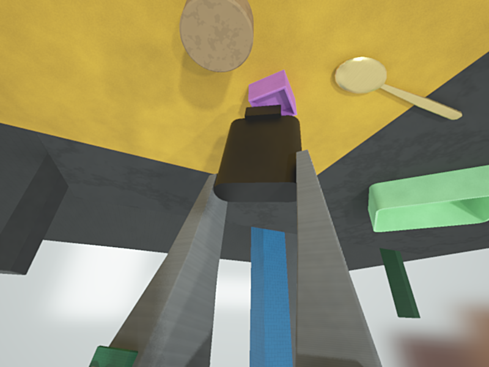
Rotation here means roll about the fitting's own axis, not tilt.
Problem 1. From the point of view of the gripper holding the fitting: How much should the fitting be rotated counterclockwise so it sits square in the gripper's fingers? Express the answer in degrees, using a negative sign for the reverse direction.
17

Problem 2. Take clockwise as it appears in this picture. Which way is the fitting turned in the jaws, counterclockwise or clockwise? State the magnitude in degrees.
clockwise, 17°

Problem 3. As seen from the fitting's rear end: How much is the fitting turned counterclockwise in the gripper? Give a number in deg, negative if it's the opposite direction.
-17

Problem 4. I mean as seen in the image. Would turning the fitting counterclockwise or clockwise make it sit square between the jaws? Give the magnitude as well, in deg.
counterclockwise, 17°
